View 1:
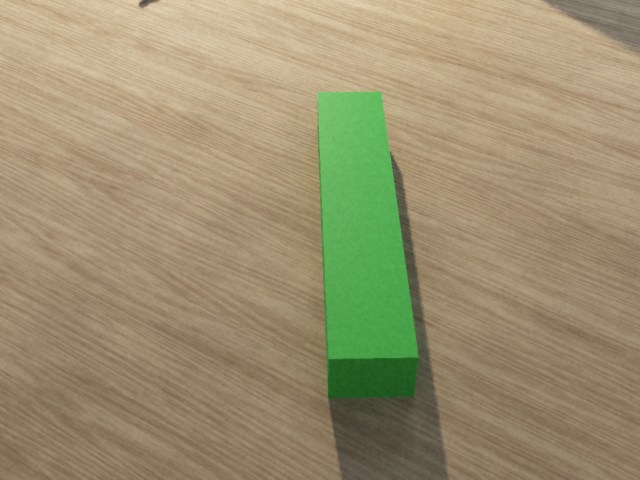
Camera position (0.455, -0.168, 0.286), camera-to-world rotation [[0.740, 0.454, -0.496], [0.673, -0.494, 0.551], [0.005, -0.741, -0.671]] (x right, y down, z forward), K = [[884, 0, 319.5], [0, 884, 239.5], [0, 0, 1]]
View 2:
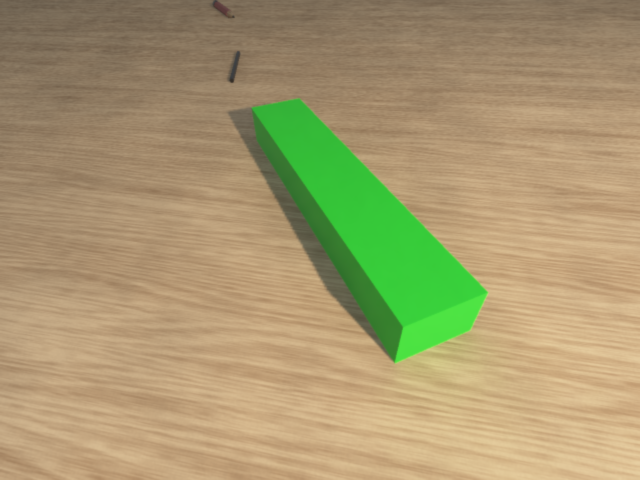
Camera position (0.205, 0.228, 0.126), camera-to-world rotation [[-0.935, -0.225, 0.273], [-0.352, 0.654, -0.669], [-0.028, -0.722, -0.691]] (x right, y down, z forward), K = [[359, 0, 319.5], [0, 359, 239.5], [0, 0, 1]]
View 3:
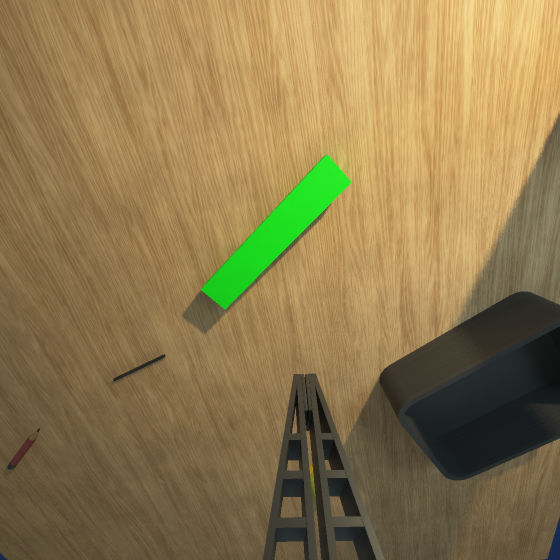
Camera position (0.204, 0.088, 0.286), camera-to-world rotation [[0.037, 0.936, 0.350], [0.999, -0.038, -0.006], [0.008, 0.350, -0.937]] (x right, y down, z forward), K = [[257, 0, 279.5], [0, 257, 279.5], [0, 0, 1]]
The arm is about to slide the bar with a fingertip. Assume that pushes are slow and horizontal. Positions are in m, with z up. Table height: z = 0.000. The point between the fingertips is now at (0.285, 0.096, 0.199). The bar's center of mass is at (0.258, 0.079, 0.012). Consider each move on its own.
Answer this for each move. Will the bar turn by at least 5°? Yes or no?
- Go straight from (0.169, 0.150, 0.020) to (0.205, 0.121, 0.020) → No
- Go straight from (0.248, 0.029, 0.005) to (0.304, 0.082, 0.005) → Yes
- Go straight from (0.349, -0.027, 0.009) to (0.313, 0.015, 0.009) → No
